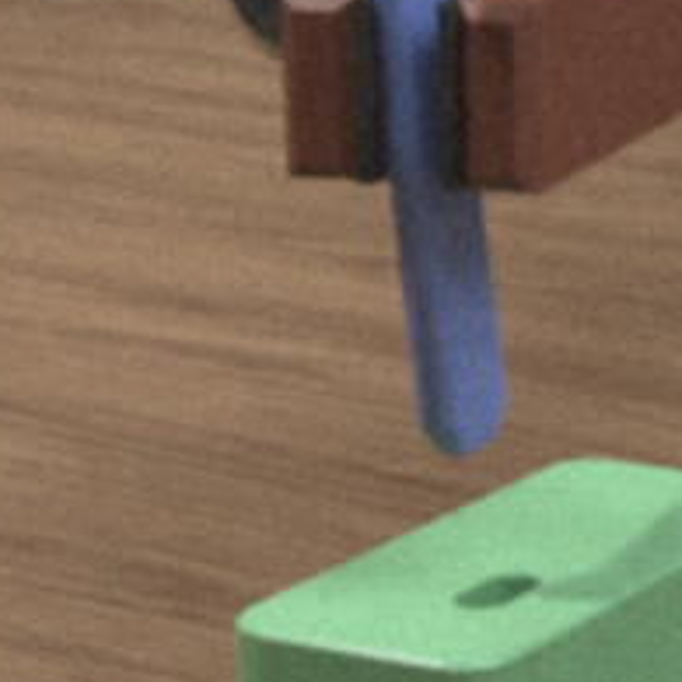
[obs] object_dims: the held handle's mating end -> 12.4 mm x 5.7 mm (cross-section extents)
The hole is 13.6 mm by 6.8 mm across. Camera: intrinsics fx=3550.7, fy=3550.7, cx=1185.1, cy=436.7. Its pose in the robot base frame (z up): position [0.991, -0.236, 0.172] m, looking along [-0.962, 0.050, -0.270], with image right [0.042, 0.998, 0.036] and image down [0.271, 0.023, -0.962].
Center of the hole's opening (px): (497, 591)
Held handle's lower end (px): (467, 446)
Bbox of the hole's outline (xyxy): [452, 574, 542, 608]
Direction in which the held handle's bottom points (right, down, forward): [0.04, 0.93, 0.36]
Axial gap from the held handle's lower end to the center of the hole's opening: 17.4 mm
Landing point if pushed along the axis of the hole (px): (469, 588)

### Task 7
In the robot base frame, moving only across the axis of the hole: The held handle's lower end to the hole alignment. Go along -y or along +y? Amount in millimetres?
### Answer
+y, 3.4 mm

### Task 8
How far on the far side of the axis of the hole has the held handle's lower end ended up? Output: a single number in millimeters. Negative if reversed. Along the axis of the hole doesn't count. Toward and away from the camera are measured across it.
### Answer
1.6

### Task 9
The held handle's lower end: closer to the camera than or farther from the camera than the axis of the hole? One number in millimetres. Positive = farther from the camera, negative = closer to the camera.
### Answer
1.6

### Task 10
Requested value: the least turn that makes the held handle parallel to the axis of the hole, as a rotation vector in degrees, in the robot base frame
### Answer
[-5, -5, 0]

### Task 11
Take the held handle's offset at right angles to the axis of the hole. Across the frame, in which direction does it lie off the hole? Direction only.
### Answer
left

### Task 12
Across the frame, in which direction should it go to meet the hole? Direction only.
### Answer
right

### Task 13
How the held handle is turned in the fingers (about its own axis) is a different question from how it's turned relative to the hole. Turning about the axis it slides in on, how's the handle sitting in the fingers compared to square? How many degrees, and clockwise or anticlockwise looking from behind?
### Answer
18 degrees clockwise

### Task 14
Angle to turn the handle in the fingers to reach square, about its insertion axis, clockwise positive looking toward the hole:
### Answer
-18°

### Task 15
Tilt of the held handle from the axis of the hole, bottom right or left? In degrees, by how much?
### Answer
Right, 5°

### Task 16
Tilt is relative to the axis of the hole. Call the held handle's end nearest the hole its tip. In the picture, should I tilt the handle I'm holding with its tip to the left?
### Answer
Yes

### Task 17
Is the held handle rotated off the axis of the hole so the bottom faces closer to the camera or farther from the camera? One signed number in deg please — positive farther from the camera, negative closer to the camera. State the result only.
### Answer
4

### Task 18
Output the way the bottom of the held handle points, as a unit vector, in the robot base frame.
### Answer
[-0.09, 0.08, -0.99]
